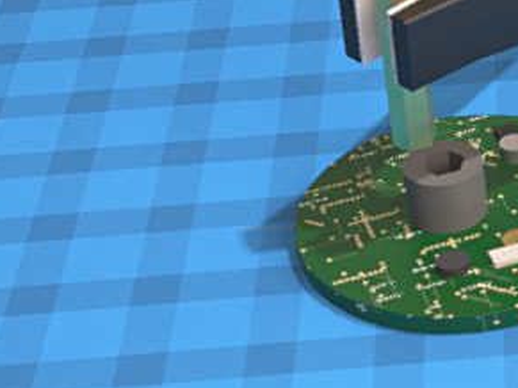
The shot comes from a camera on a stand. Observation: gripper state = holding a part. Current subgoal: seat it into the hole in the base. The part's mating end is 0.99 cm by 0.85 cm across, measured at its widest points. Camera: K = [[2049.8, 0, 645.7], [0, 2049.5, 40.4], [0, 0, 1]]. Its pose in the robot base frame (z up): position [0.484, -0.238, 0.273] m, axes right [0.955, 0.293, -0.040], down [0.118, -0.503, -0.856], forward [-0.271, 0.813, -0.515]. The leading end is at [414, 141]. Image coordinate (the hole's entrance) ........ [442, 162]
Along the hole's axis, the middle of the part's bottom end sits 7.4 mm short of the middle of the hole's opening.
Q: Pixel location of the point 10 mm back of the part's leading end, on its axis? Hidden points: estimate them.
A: [410, 102]
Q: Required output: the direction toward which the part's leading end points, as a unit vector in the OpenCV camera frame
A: [0.04, 0.86, 0.52]
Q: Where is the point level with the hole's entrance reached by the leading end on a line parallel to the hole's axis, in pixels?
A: [418, 169]
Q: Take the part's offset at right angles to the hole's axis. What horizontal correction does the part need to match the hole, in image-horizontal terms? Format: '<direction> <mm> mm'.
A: right 5 mm
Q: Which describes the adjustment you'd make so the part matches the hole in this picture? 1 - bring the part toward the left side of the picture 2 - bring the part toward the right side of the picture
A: 2
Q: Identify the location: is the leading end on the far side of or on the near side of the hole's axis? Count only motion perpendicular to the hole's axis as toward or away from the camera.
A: near side
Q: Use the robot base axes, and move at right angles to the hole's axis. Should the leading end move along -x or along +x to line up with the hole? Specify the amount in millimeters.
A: +x, 4 mm
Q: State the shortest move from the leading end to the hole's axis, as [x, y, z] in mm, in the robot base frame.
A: [4.3, 3.7, 0.0]
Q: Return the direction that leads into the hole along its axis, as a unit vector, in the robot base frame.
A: [0.00, 0.00, -1.00]
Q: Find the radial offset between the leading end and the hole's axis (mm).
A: 6 mm
